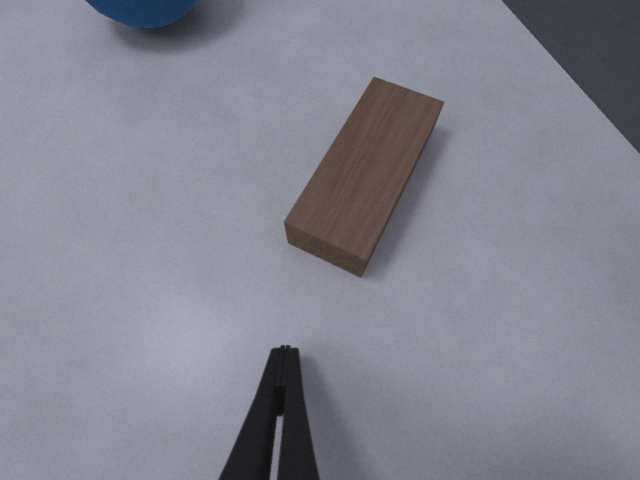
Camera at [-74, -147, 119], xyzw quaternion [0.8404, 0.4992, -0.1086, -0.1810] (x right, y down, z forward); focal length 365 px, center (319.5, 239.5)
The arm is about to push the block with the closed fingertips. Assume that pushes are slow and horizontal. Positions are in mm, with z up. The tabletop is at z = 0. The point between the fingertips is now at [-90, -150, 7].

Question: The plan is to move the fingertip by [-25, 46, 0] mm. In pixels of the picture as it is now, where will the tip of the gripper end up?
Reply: [374, 225]

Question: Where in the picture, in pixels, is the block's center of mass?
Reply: [367, 171]

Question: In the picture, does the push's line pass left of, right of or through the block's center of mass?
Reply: Right of it

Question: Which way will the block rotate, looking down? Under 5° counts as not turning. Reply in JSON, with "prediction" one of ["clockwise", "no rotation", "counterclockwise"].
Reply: {"prediction": "counterclockwise"}
